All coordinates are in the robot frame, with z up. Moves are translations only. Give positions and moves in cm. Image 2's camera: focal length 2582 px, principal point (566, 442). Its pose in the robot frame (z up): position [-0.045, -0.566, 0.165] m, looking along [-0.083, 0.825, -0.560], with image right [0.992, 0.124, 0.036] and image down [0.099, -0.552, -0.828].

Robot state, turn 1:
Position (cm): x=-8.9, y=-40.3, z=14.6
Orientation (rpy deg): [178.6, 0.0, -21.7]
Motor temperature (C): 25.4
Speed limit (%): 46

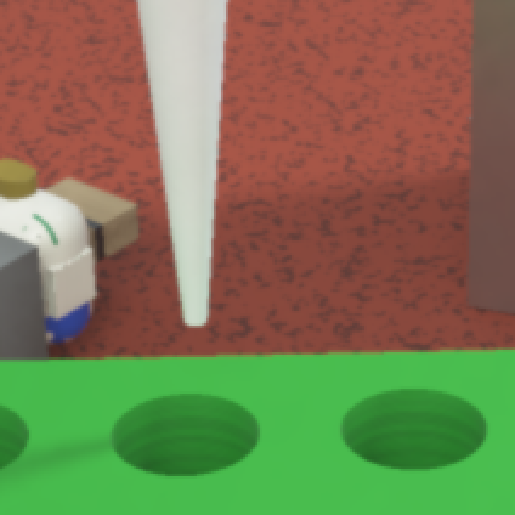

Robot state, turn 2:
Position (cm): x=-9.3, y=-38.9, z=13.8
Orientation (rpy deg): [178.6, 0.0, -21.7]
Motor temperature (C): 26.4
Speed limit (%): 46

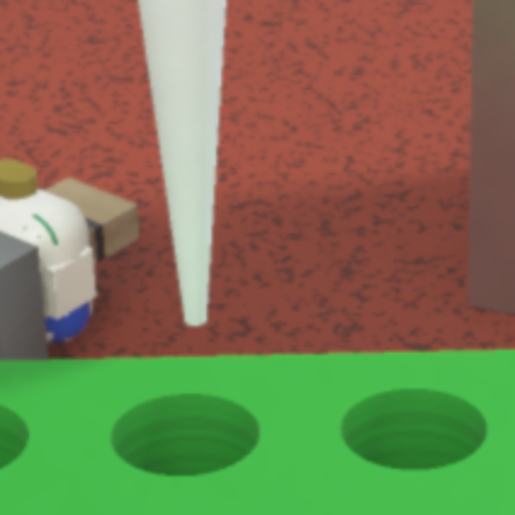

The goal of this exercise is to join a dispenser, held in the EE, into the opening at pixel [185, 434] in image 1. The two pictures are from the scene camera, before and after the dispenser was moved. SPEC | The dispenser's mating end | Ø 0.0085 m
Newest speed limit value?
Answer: 46%
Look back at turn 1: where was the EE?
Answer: x=-8.9, y=-40.3, z=14.6
